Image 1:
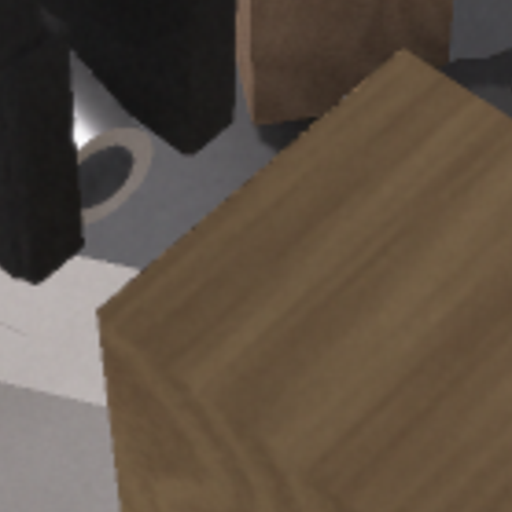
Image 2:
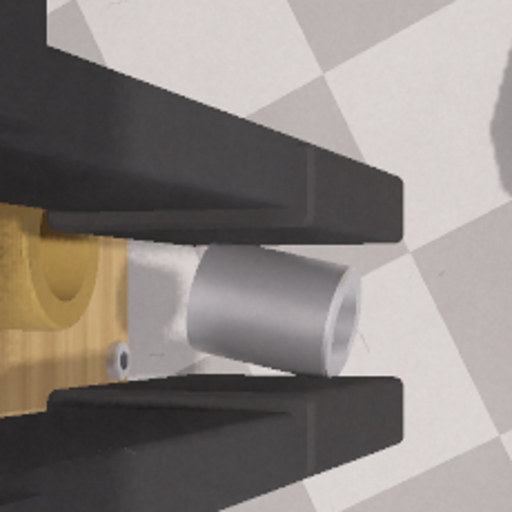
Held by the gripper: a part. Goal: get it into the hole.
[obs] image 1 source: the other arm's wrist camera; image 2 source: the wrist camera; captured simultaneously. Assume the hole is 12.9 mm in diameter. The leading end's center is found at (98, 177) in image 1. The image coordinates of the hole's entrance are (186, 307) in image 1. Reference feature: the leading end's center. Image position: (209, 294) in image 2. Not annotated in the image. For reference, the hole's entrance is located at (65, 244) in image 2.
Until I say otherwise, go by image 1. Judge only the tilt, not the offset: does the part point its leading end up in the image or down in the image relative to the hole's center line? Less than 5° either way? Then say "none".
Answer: Down

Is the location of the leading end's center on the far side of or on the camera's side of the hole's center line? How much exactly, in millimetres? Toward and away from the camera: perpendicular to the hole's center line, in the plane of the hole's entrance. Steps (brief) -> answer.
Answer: Image 1: leading end at (98, 177), hole at (186, 307)
Image 2: leading end at (209, 294), hole at (65, 244)
Let g be the gap along the axis, d the offset away from image 1's camera, and s the offset downward in image 1
s ≈ -5.1 mm
In image 1 it looks 14.4 mm out along the axis: 0.91 g - 0.42 d - 0.01 s = 14.4
In image 2 it looks 15.4 mm out along the axis: 0.91 g + 0.37 d + 0.21 s = 15.4
Solving: g = 17.0 mm, d = 2.7 mm
=> Far side, 2.7 mm

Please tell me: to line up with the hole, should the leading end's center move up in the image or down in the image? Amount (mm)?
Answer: Down, 5.1 mm
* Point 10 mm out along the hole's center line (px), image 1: (110, 251)
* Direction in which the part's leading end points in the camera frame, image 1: [0.57, 0.69, -0.45]
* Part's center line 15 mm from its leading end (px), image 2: (339, 324)
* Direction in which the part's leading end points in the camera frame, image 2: [-0.95, -0.21, 0.24]
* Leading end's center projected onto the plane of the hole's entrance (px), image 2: (65, 295)
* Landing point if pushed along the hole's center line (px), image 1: (227, 271)
